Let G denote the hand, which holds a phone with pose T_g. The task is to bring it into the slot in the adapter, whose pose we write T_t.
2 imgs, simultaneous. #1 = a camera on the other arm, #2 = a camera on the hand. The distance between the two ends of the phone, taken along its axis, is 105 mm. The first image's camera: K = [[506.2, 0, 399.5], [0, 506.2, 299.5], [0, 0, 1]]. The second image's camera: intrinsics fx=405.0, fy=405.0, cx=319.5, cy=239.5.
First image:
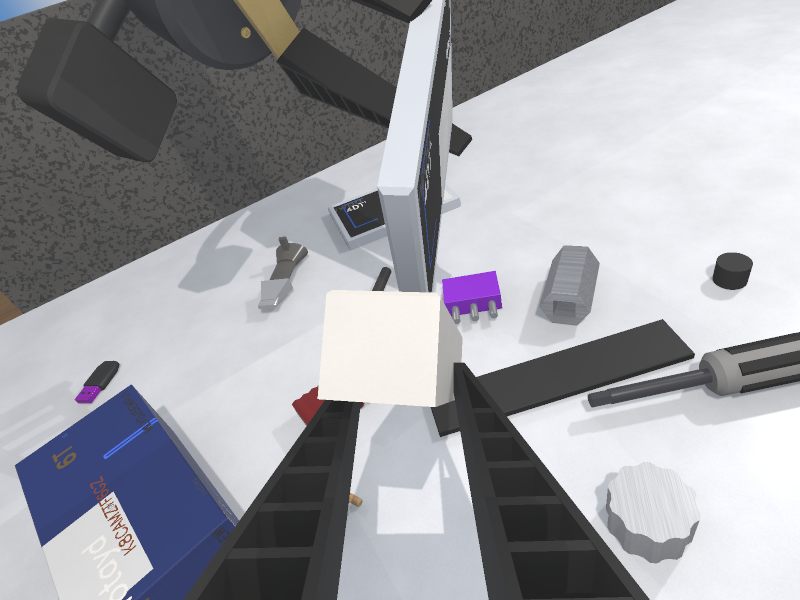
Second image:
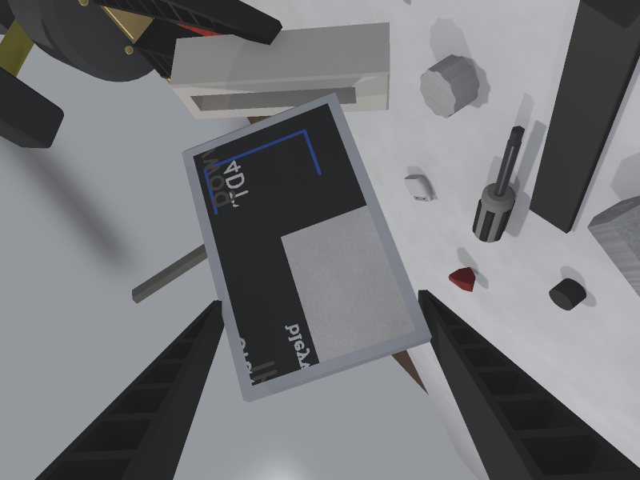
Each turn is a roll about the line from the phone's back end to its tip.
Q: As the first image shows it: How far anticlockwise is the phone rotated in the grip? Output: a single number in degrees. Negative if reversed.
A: -9
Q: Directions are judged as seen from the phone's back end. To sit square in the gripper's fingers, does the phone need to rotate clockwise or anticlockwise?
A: clockwise
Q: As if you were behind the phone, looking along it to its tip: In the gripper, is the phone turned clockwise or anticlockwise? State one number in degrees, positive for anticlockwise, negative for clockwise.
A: +9
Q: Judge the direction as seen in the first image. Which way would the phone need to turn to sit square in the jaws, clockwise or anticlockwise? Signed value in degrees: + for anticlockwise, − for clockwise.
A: +9
